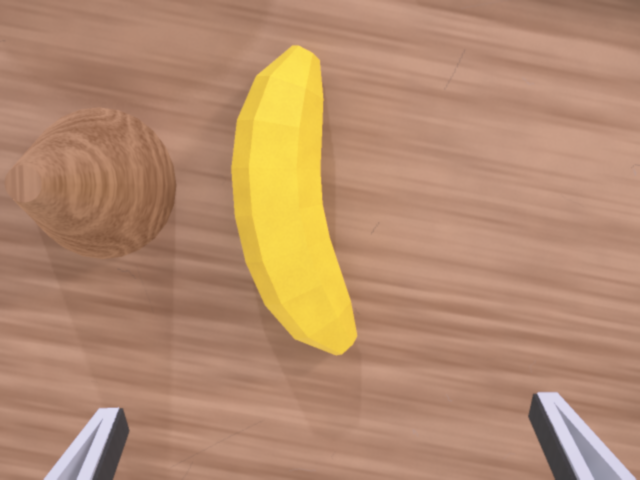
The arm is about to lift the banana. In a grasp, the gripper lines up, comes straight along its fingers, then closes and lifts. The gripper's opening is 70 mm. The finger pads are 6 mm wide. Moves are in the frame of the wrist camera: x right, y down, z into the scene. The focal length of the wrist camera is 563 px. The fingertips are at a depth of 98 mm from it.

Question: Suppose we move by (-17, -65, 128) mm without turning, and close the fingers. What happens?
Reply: It's held firmly, and lifts cleanly.

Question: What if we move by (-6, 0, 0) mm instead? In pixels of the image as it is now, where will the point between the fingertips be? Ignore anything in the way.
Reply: (293, 412)

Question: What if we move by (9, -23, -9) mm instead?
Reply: (384, 280)

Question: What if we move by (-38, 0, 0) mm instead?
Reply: (110, 412)
